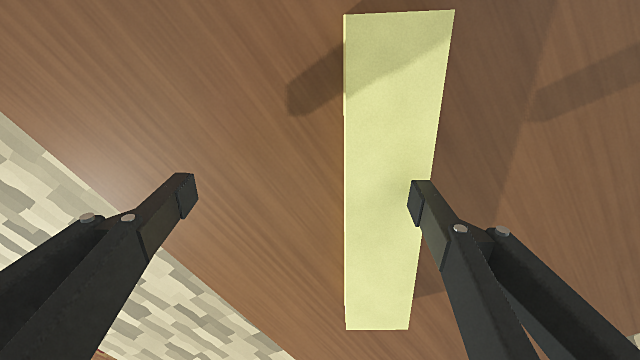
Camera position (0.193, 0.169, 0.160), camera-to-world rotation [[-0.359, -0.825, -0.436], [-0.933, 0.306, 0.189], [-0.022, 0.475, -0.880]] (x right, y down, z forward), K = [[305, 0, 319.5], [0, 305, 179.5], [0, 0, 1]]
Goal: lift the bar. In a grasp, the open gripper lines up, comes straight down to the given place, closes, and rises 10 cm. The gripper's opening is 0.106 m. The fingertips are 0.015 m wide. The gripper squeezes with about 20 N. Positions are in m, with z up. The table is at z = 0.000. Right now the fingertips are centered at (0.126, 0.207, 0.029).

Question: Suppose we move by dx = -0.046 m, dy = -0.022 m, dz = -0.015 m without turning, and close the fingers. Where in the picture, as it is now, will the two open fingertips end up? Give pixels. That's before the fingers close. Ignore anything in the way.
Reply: (279, 226) and (457, 231)

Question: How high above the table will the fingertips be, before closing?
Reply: 0.014 m

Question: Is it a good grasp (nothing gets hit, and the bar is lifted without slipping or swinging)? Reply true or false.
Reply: true

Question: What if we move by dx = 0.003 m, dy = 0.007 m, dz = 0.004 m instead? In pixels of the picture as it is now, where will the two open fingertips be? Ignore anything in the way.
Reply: (178, 190) and (394, 197)

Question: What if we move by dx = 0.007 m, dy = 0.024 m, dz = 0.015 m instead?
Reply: (131, 205) and (360, 212)

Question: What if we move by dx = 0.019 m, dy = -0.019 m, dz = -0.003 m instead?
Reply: (211, 137) and (436, 144)
